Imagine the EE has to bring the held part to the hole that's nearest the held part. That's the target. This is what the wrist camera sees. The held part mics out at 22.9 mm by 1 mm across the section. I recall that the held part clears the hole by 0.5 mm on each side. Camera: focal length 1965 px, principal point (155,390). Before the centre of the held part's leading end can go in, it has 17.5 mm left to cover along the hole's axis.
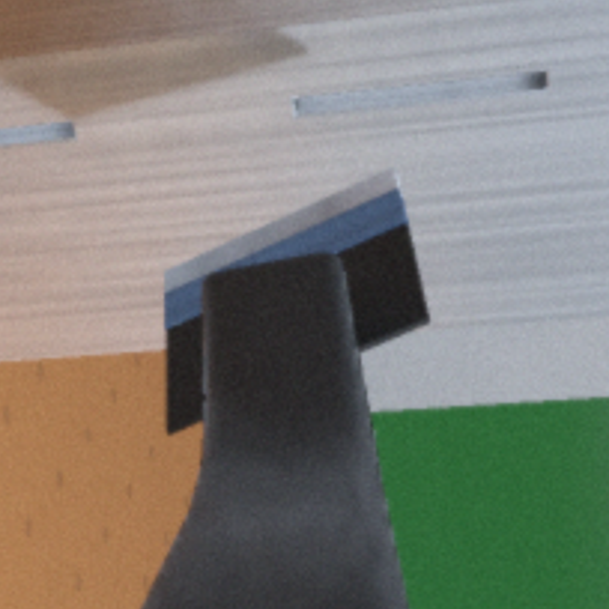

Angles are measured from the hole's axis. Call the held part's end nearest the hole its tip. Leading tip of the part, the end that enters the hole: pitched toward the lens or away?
Away

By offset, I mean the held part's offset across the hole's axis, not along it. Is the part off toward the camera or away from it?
away

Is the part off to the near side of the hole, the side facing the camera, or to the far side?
far

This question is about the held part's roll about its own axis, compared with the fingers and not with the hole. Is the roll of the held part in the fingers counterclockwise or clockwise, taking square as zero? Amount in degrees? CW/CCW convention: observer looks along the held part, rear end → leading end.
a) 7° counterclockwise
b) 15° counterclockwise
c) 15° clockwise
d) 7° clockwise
b

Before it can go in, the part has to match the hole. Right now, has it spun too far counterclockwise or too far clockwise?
counterclockwise

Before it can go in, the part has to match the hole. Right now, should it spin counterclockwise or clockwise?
clockwise

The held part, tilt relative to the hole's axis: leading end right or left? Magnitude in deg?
Left, 8°

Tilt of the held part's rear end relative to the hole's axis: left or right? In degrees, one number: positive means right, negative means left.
8
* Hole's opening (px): (418,95)
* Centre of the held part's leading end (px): (278,223)
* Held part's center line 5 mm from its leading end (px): (282,251)
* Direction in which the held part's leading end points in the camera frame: [0.00, -0.55, 0.84]
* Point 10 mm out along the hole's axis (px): (413,159)
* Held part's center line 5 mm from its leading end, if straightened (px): (273,259)
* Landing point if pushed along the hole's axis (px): (296,109)
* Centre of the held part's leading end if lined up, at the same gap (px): (410,210)
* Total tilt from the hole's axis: 14°
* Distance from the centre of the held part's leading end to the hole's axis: 12 mm
